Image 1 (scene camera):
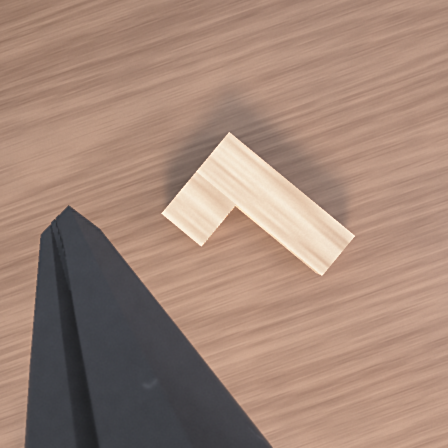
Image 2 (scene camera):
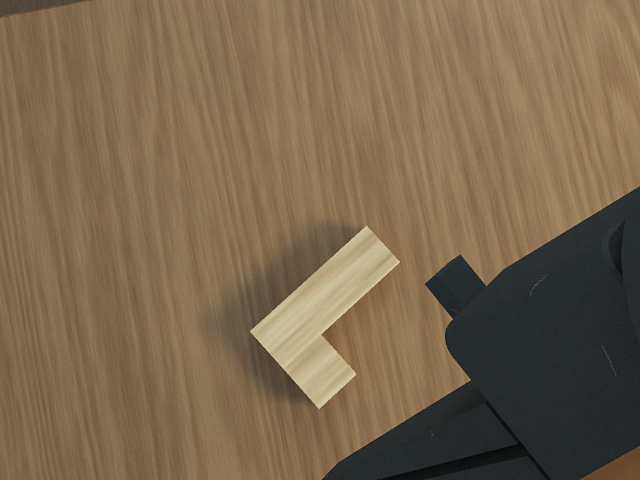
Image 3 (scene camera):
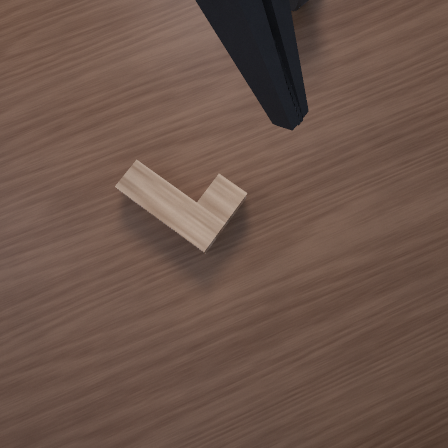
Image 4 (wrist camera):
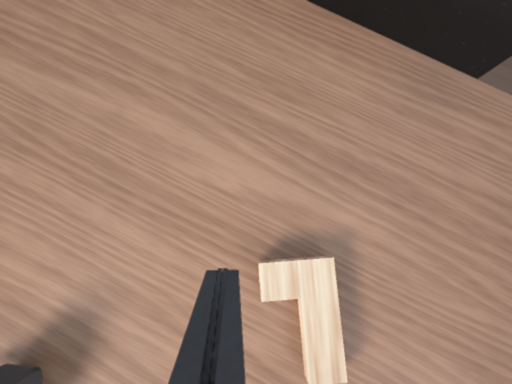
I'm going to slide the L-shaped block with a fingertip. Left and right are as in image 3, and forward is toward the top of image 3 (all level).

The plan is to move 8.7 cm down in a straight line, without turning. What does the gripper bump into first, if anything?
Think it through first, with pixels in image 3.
Path of the gripper's tip: [291, 120] to [267, 178]
Height above the table: 10.9 cm to 2.2 cm
Nothing is in the way.
Answer: Nothing
